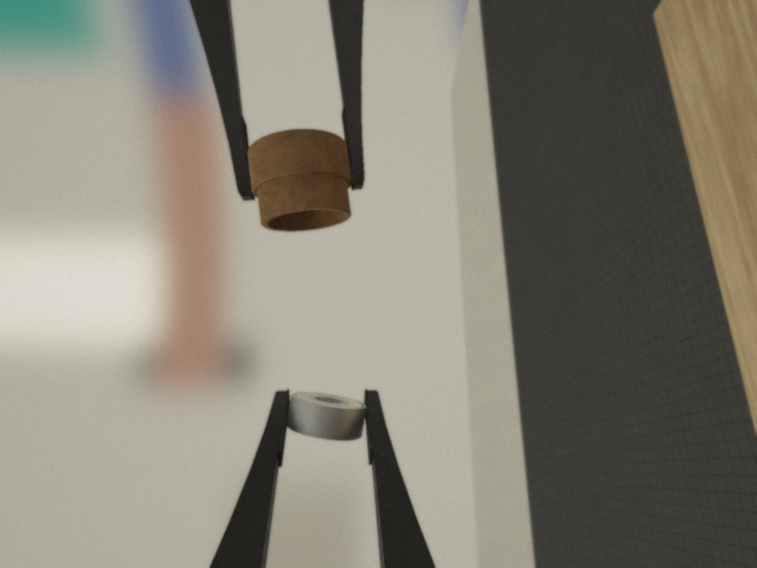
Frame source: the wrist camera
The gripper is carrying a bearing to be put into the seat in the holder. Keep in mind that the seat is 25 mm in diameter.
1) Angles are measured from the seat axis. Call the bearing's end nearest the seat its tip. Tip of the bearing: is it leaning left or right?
Right.

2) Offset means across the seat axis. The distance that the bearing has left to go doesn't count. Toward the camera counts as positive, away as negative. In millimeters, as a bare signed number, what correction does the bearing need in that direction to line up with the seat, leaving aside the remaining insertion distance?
3

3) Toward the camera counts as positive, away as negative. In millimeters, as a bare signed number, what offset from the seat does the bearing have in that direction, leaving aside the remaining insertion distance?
-3

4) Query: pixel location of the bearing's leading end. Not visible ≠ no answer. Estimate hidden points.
(329, 400)

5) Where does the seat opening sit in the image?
(306, 221)

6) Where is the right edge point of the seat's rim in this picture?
(345, 217)

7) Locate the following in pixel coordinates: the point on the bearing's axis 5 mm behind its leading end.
(326, 415)

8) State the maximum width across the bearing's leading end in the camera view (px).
76 px

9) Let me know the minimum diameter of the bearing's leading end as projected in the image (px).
13 px

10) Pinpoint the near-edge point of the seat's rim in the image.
(305, 210)

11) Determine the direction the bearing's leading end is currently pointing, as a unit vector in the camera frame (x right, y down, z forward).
[0.17, -0.98, 0.10]

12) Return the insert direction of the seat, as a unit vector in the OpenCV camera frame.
[-0.14, -0.99, 0.09]

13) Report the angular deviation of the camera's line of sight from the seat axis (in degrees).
76 deg

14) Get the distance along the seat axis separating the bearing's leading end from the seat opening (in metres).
0.058 m

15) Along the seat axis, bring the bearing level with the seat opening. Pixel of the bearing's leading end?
(307, 223)

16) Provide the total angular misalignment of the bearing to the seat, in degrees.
17 deg
